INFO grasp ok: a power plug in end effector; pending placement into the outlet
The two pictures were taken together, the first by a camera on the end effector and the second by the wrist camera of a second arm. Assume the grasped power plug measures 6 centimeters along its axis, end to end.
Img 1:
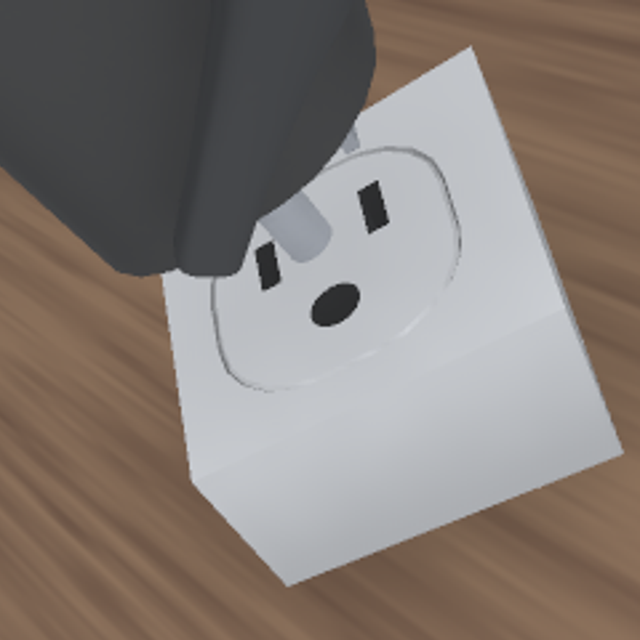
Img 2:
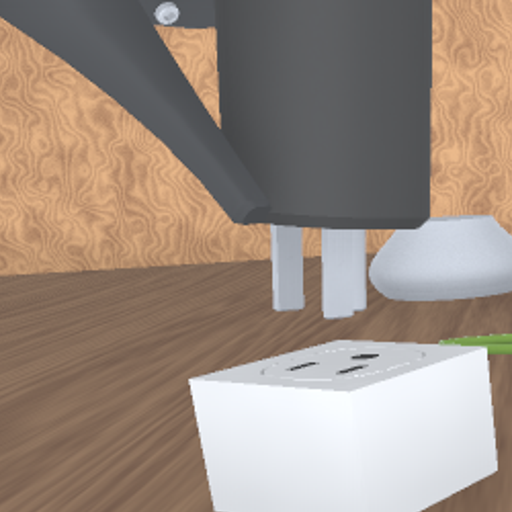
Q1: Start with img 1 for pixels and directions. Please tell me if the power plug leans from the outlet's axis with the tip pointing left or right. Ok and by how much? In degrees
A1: right, 6°
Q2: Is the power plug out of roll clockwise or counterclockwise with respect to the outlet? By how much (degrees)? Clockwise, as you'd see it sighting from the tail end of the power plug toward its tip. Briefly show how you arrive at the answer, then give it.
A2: Across its tip, its midline runs from (244, 241) to (365, 162)
Matched to the outlet, that would run from (244, 241) to (365, 161)
So it's rolled about 1° clockwise
Answer: clockwise, 1°
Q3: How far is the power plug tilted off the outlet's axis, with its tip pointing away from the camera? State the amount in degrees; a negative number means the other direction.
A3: +4
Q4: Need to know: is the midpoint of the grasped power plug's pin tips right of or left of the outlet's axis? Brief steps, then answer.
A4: Tip at (302, 203), outlet at (326, 268)
Gap along the axis ≈ 9.8 mm
Pushed straight in, it lands at (338, 262)
Its miss has a component of 13.1 px right
Scale that way ≈ 9.88 px/mm
Offset = 13.1 / 9.88 = 1.3 mm
Answer: right
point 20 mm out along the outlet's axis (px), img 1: (249, 142)
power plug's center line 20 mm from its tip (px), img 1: (203, 83)
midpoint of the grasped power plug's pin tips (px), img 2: (332, 312)
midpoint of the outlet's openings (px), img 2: (344, 362)
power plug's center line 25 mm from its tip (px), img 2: (330, 176)
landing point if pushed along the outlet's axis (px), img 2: (339, 362)
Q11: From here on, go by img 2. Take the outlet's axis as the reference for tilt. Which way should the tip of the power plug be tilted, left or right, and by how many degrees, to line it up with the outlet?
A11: Right, 7 degrees
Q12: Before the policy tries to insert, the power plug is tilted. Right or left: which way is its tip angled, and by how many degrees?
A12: Left, 7 degrees
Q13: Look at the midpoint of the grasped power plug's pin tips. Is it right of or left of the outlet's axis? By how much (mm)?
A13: left, 1.0 mm
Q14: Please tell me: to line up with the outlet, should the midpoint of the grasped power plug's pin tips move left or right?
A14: right
